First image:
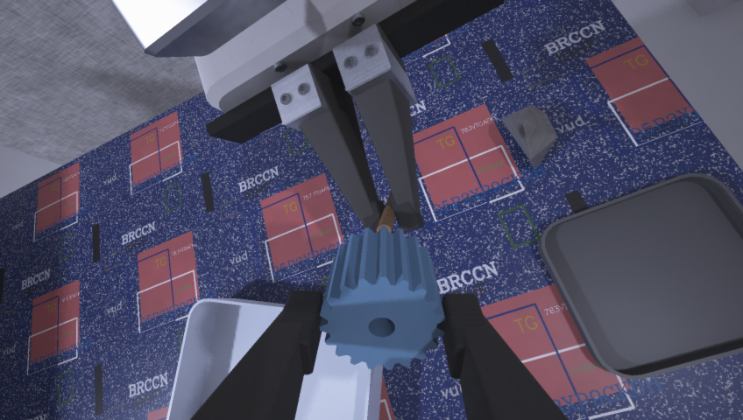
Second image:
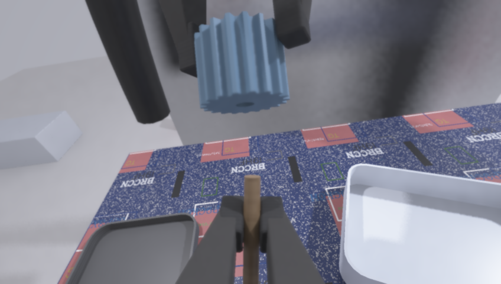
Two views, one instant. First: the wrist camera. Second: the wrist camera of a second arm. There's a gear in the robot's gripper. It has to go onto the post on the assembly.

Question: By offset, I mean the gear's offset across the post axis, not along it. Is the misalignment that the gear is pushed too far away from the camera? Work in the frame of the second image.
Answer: Yes
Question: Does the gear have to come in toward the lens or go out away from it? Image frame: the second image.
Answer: in
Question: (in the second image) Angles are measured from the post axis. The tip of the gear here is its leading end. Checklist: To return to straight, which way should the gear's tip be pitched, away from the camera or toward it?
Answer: The tip should be pitched 6° away from the camera.
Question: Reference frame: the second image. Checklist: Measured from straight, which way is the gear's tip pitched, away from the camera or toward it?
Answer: The tip is pitched 6° toward the camera.
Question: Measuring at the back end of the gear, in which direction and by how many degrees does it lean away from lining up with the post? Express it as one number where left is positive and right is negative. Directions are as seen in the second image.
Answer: +7°
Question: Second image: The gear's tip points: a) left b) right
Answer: b
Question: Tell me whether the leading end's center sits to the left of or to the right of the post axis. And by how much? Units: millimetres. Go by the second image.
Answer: 2.6 mm left
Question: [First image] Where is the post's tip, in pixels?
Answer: [383, 231]
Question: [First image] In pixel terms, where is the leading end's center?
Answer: [382, 269]
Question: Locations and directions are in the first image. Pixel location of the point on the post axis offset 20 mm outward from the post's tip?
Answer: [373, 262]
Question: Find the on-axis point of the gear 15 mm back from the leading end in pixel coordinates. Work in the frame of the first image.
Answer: [382, 306]
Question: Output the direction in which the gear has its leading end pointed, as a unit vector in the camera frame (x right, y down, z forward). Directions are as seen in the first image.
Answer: [0.04, -0.45, 0.89]
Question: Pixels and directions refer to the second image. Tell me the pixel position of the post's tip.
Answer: [252, 176]
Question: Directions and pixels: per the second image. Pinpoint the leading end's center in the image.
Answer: [245, 104]
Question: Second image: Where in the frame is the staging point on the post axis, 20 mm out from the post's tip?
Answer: [253, 113]
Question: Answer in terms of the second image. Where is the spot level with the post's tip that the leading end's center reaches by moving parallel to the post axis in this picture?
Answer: [244, 175]
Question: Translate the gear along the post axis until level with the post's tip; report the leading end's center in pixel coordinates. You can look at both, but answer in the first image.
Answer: [392, 232]
